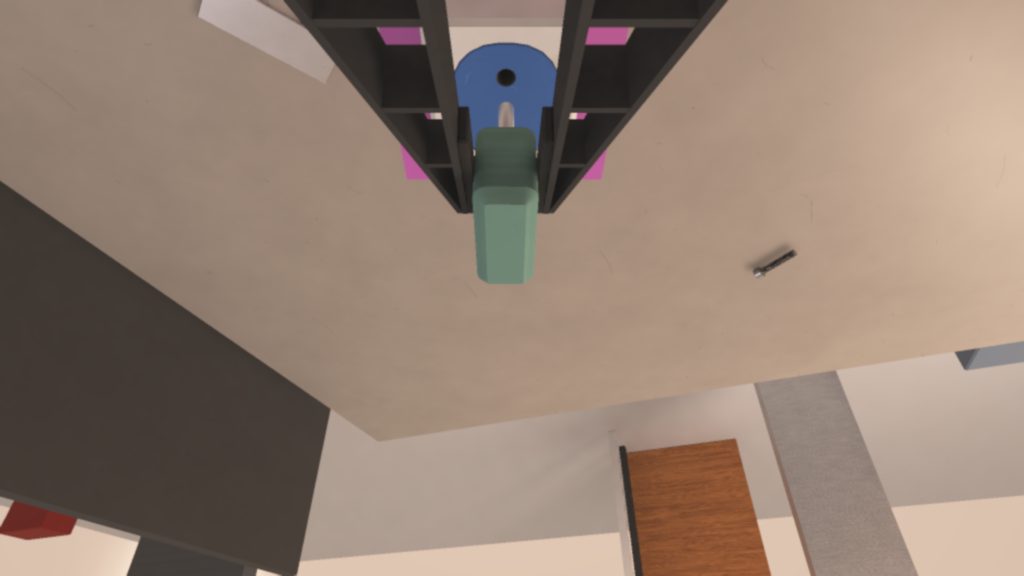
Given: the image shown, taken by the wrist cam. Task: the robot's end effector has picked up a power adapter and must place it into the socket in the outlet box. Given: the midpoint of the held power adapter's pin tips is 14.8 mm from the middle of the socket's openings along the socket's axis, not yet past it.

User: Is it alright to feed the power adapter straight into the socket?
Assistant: Yes. It's lined up and straight, so push it straight in.
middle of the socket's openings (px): [505, 105]
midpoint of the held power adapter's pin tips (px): [506, 134]
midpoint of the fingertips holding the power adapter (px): [505, 199]
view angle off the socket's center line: 35 degrees
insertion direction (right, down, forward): [0.00, -0.80, 0.61]
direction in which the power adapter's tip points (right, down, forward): [0.00, -0.80, 0.61]
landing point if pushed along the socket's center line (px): [505, 105]
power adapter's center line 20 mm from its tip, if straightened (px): [506, 180]
